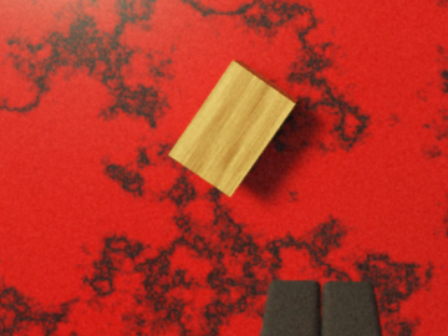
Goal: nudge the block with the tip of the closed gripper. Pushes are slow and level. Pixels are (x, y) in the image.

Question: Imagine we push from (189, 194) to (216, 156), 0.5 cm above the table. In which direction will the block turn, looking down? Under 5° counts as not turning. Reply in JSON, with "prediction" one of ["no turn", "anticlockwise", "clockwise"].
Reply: {"prediction": "no turn"}
